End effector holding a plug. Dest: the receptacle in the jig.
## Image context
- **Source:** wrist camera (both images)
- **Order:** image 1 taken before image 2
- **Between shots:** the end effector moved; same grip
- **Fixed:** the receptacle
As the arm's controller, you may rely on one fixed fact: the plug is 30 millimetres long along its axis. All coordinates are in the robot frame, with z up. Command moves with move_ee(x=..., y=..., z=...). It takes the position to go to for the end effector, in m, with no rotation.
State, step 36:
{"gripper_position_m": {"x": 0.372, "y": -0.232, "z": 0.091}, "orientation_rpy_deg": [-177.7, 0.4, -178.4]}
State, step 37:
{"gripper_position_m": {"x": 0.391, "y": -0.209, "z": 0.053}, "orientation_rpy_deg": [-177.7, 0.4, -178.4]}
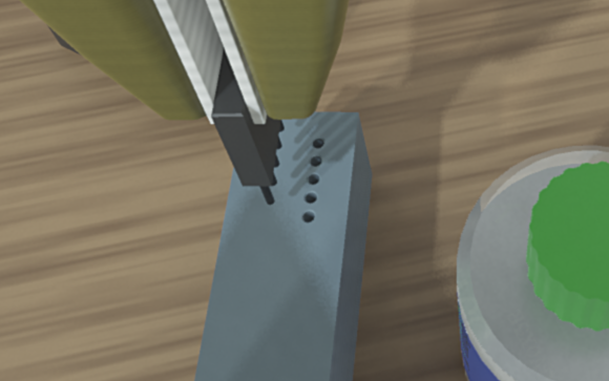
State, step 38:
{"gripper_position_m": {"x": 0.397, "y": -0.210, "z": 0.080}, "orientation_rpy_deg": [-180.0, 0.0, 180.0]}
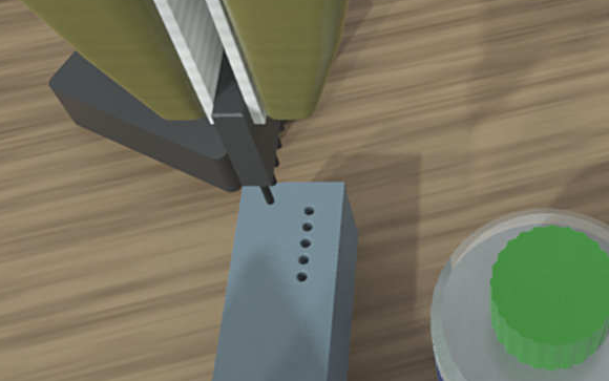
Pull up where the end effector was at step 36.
{"x": 0.372, "y": -0.232, "z": 0.091}
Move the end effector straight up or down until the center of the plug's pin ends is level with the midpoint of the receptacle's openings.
move_ee(x=0.397, y=-0.210, z=0.049)
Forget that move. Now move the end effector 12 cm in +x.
move_ee(x=0.517, y=-0.210, z=0.080)
